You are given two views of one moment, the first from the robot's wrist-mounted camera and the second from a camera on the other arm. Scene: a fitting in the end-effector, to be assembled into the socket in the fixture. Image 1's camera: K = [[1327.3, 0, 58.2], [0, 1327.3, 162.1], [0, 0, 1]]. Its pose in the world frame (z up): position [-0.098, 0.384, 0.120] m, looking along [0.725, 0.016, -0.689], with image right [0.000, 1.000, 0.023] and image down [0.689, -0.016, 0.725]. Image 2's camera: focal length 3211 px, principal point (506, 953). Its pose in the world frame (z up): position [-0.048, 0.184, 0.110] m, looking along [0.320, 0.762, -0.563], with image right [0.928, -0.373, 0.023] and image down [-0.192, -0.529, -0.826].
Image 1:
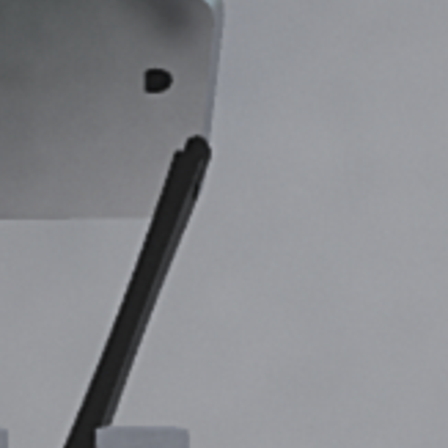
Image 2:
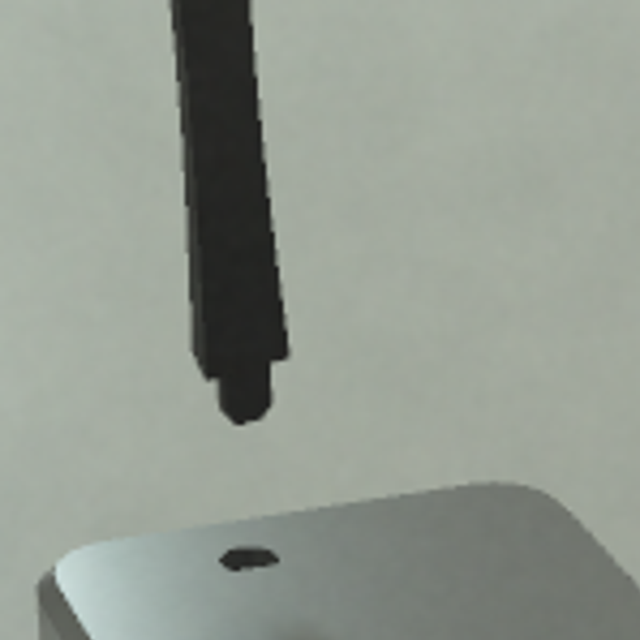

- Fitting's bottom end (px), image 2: (246, 416)
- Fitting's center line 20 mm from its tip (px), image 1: (160, 244)
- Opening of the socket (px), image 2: (249, 560)
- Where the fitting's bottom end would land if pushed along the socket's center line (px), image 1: (191, 89)
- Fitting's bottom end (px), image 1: (198, 143)

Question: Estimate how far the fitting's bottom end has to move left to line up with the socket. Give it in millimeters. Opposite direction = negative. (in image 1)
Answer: 4.5

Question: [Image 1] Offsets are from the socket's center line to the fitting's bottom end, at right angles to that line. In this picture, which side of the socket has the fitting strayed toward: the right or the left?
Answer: It has strayed toward the right.
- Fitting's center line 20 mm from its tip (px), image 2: (229, 219)
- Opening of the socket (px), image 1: (154, 81)
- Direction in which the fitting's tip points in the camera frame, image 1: [0.29, -0.58, 0.76]
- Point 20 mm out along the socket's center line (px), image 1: (167, 195)
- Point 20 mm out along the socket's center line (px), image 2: (243, 320)
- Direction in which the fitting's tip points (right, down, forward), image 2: [0.00, 0.58, 0.82]

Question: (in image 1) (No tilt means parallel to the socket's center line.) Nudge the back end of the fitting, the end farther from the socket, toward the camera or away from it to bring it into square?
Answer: Away from it

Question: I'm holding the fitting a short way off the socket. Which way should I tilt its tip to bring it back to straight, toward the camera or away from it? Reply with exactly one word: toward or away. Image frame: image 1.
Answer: toward
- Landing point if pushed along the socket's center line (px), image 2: (249, 530)
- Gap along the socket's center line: 9.9 mm

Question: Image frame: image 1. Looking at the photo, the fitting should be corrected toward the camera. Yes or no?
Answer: Yes

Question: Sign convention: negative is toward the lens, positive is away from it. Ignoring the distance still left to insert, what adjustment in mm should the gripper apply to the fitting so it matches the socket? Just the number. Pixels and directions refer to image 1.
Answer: -2.3
